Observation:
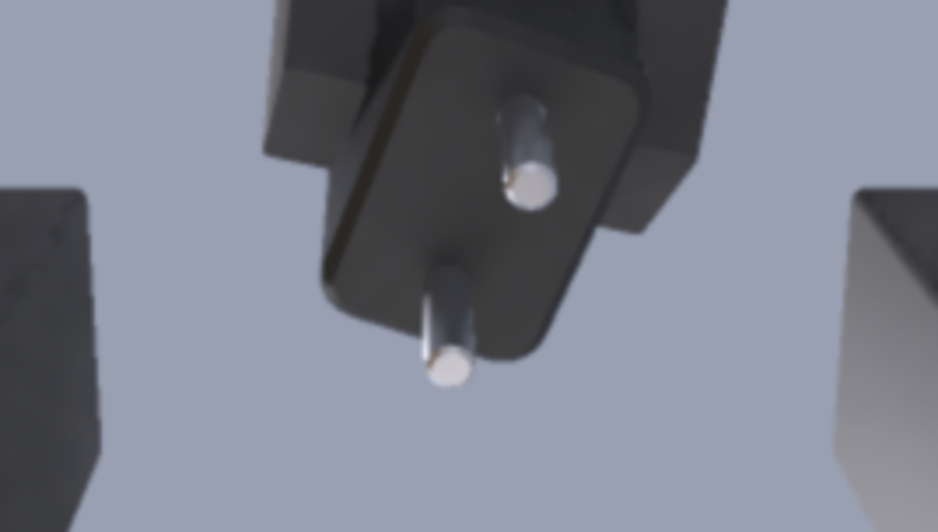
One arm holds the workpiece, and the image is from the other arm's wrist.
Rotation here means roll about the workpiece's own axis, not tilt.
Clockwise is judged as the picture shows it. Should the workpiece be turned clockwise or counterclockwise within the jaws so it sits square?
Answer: counterclockwise
